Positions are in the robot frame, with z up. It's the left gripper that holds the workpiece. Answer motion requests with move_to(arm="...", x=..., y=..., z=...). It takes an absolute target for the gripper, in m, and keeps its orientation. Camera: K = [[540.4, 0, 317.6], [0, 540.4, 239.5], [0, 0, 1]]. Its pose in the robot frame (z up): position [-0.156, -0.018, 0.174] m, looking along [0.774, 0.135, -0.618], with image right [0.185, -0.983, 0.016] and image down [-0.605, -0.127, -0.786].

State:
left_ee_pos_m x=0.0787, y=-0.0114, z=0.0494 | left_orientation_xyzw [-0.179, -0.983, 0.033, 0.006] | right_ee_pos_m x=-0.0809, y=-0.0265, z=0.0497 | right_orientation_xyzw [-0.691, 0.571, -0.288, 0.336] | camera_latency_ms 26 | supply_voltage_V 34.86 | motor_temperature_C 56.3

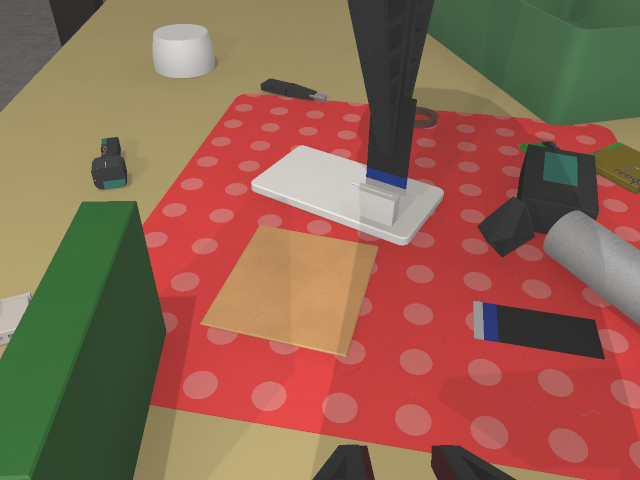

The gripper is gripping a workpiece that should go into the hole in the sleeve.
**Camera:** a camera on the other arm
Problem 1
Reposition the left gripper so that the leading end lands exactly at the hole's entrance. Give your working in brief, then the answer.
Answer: Now at x=0.0787, y=-0.0114, z=0.0494
Move by x=-0.0018, y=0.0065, z=-0.0002
x: 0.0787 - 0.0018 = 0.0769
y: -0.0114 + 0.0065 = -0.0049
z: 0.0494 - 0.0002 = 0.0492
=> move_to(arm="left", x=0.0769, y=-0.0049, z=0.0492)
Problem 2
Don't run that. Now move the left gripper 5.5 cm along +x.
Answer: move_to(arm="left", x=0.1337, y=-0.0114, z=0.0494)
